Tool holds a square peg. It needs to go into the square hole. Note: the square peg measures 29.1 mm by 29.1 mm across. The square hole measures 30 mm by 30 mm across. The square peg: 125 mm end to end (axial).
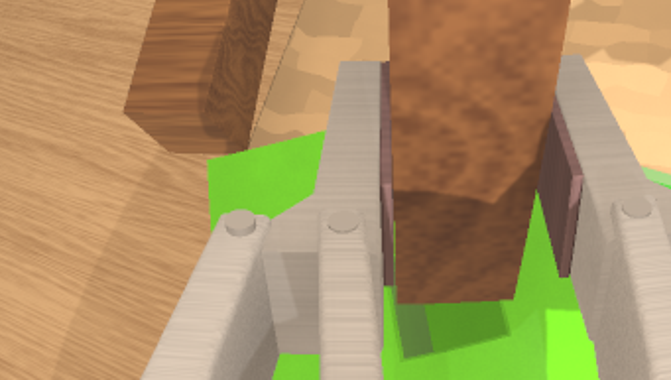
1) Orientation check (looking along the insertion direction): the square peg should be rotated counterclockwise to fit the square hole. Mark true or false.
True
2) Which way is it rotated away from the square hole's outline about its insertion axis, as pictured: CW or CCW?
CW
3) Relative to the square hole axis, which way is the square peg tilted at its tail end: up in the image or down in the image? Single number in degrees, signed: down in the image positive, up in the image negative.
-15
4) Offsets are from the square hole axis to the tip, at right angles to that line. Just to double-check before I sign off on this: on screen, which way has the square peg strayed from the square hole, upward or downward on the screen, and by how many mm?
Upward, 5.7 mm
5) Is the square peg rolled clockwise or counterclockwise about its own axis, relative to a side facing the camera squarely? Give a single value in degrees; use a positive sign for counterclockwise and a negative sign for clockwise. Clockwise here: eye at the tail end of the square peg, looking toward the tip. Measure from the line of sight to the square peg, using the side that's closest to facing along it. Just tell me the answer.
7
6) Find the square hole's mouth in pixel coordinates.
[444, 297]
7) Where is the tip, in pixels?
[451, 256]
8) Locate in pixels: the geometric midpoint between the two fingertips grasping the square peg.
[461, 107]
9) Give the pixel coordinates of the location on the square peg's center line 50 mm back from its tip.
[460, 138]
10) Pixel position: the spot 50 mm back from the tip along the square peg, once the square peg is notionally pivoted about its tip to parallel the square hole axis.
[402, 193]
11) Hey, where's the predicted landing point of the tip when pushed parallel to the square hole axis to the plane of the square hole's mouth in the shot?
[467, 277]
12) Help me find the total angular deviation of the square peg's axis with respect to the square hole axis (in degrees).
20°
